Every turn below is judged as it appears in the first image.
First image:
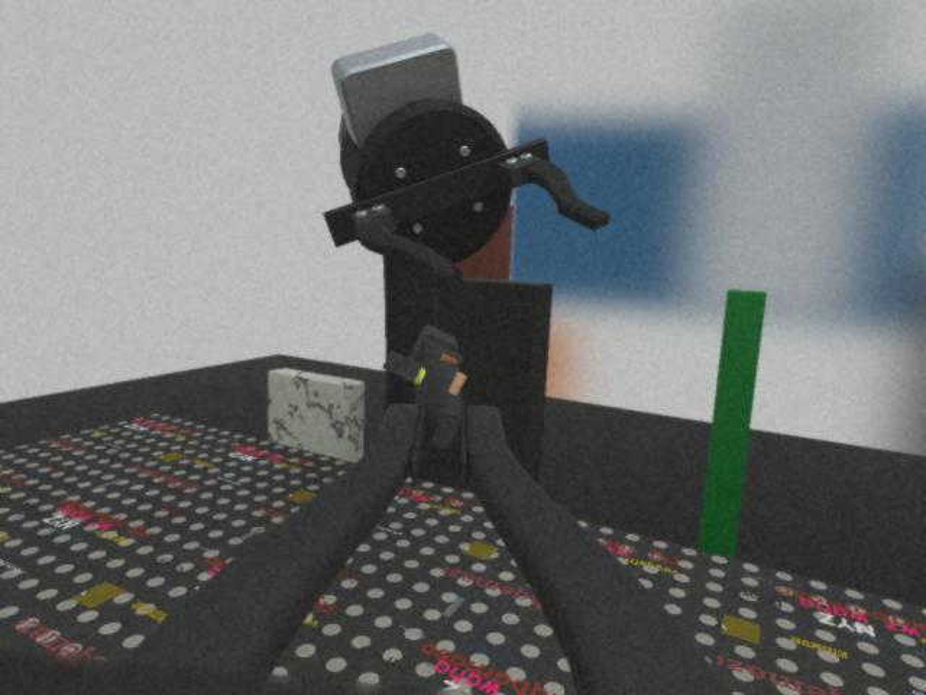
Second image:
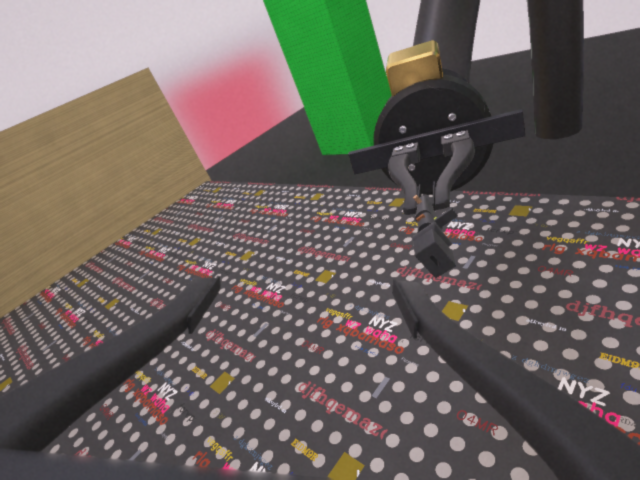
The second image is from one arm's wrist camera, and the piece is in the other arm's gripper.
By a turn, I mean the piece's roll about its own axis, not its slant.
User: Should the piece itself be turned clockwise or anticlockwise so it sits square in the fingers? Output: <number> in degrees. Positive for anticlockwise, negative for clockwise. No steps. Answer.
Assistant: +25.5
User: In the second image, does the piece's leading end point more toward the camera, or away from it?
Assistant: toward
